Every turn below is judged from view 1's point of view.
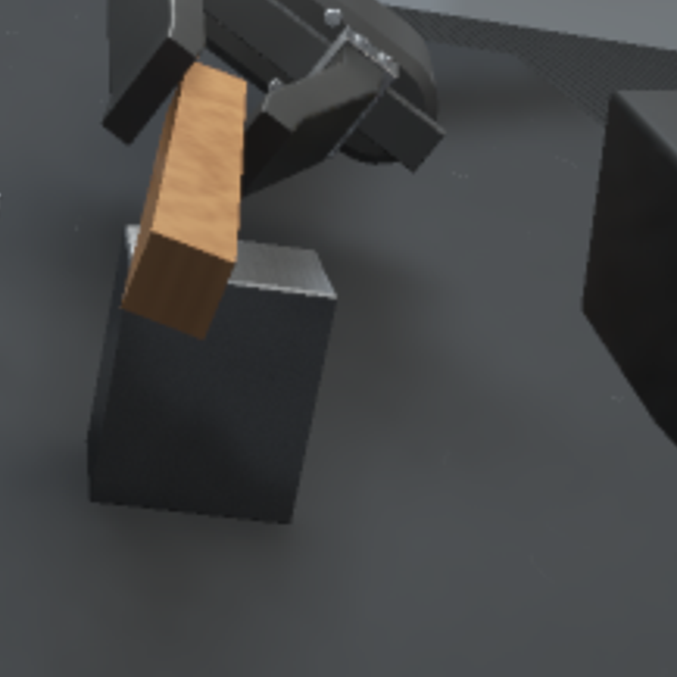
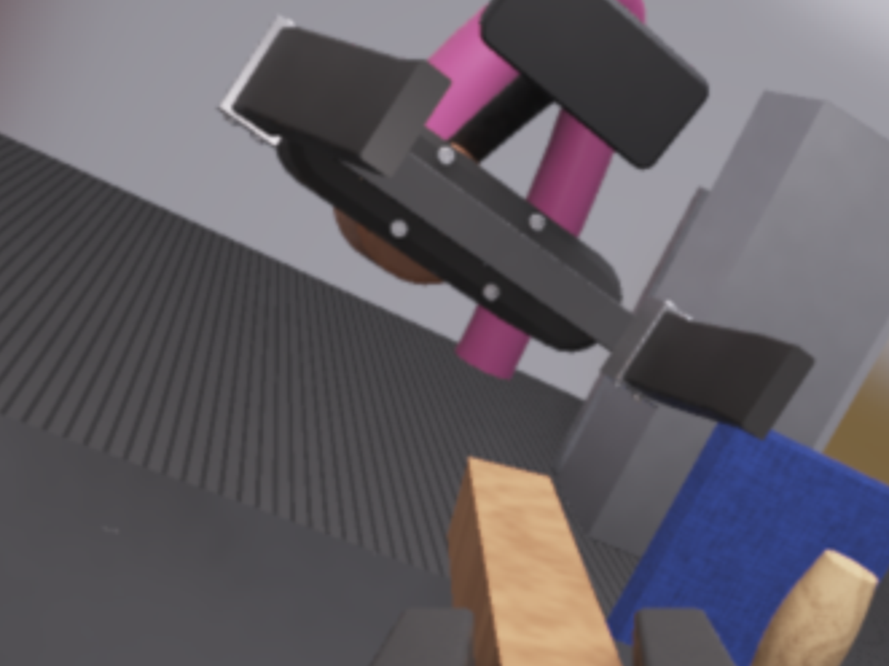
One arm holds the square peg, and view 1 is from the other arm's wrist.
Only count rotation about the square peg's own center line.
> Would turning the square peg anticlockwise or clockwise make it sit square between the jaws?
clockwise

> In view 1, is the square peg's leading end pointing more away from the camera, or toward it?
toward
